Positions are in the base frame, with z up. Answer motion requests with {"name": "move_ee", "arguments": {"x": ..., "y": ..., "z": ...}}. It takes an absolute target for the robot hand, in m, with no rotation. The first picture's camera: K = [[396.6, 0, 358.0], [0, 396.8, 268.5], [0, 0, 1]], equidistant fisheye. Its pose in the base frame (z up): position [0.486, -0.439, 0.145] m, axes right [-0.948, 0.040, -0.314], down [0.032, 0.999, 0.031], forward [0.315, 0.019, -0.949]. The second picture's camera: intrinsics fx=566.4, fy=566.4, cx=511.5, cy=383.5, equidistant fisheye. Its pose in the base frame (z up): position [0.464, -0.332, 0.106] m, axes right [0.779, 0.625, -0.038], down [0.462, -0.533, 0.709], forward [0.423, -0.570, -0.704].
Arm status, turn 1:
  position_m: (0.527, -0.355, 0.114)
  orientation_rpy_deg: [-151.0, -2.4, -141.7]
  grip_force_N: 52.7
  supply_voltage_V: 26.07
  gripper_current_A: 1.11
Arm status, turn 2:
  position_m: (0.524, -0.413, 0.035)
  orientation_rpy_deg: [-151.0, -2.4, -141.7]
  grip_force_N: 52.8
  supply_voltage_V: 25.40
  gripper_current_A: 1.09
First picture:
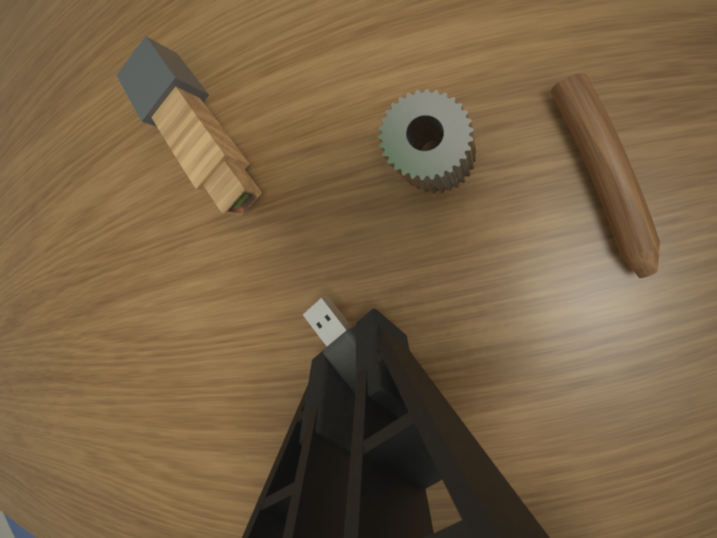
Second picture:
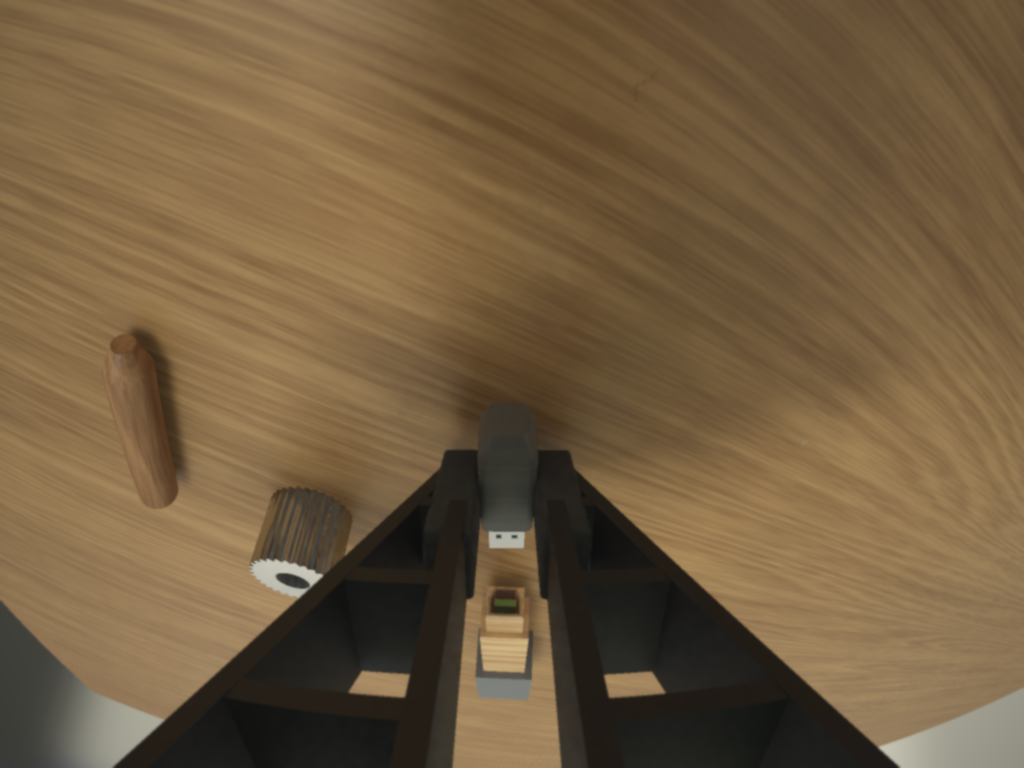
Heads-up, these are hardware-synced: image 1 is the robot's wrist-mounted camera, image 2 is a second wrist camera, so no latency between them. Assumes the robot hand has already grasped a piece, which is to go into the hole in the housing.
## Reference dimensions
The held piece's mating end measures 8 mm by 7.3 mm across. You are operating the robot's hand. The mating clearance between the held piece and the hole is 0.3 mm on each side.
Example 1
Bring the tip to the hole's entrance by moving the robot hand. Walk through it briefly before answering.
Now at (0.524, -0.413, 0.035)
Move by (0.025, -0.032, 0.000)
x: 0.524 + 0.025 = 0.549
y: -0.413 - 0.032 = -0.445
z: 0.035 + 0.000 = 0.035
Final answer: {"name": "move_ee", "arguments": {"x": 0.549, "y": -0.445, "z": 0.035}}

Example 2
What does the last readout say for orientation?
[-151.0, -2.4, -141.7]
